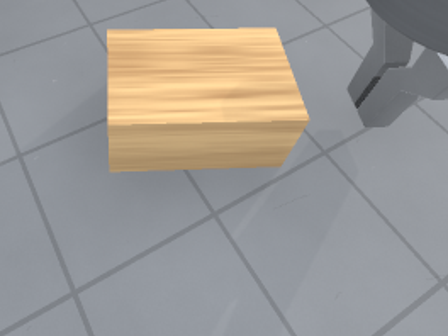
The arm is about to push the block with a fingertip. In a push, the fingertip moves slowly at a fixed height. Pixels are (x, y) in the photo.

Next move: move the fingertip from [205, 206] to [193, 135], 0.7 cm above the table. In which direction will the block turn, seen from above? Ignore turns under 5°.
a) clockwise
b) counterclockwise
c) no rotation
c
